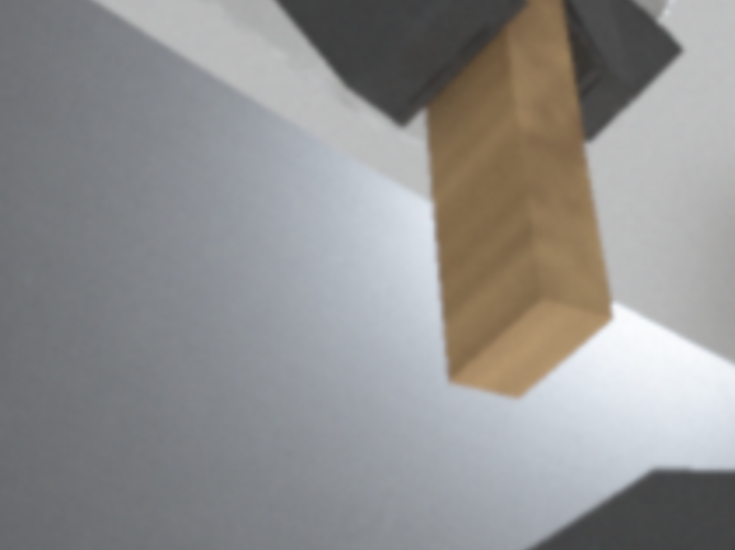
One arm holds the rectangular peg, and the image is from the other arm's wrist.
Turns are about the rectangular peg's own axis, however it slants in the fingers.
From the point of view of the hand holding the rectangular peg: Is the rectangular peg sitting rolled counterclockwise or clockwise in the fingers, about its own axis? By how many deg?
clockwise, 17°
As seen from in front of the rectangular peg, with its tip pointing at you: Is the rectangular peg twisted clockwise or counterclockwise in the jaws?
counterclockwise
